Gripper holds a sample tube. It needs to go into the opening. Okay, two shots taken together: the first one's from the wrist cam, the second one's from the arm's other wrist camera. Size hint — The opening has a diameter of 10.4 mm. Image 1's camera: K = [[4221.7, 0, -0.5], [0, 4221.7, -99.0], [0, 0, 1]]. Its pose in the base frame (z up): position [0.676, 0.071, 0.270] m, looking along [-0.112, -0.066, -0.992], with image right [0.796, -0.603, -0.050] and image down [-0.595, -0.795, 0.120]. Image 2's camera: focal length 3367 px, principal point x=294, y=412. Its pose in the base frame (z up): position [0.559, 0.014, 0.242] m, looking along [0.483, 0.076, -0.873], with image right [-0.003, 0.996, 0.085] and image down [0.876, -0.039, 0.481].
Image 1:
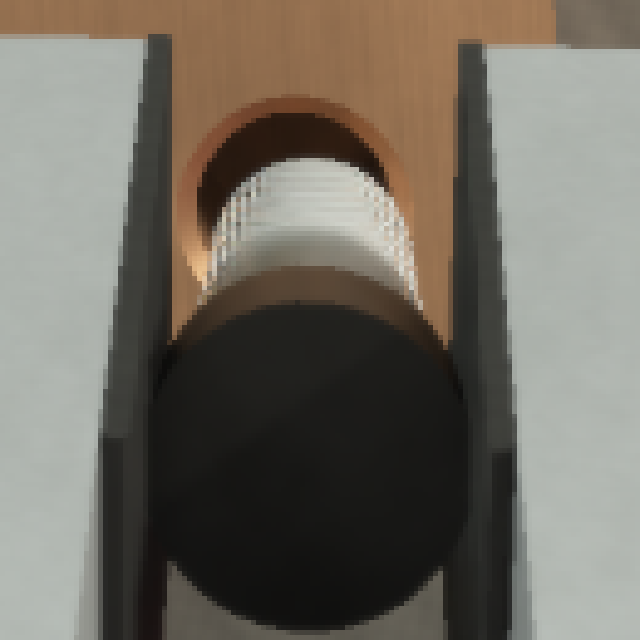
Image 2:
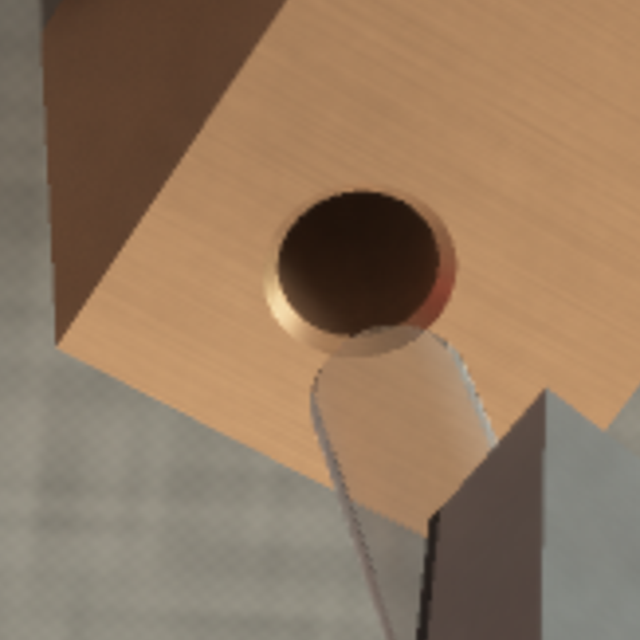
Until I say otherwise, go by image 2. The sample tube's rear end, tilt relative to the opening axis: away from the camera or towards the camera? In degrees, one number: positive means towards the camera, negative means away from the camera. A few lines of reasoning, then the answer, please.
If it were straight, the sample tube would be seen about 29° from end-on
It's seen about 32° from end-on
Its rear end leans 32 - 29 = 3° away from the camera, so its leading end points towards the camera
So: -3

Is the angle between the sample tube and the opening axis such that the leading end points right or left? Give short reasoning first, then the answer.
Leading end at x=387, y=389
10 mm back along its center line: x=419, y=476
If it were straight, that would be at x=406, y=473
The difference has a component of 12.3 px right
At about 17.5 px/mm, that's 12.3 / 17.5 = 0.7 mm
Its rear end leans asin(0.7 / 10) = 4° that way, so its leading end points left
So: Left

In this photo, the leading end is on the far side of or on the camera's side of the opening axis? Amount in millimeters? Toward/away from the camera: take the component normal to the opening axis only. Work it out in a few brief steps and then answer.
Leading end at x=387, y=389, opening at x=360, y=271
Gap along the axis ≈ 14.2 mm
Pushed straight in, it lands at x=363, y=283
Its miss has a component of 12.1 px away from the camera
Scale that way ≈ 14.04 px/mm
Offset = 12.1 / 14.04 = 0.9 mm
So: Far side, 0.9 mm
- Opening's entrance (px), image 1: x=294, y=212
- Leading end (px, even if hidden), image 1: x=311, y=255
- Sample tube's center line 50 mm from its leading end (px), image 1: x=308, y=424
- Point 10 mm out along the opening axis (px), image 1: x=298, y=251
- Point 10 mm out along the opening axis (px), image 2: x=376, y=344
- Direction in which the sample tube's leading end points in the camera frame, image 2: [-0.16, -0.50, 0.85]
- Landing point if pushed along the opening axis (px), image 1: x=304, y=200
